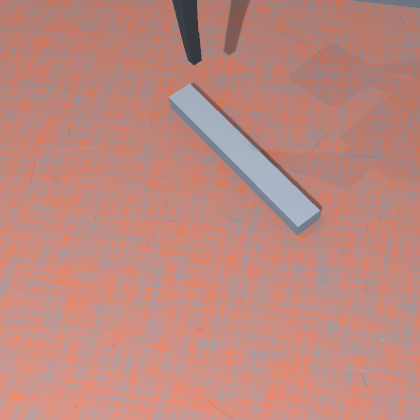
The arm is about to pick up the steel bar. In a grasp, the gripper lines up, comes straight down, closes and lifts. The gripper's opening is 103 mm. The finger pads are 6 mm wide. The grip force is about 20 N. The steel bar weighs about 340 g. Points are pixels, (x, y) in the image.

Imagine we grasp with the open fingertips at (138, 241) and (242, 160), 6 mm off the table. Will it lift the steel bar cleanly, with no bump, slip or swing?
No
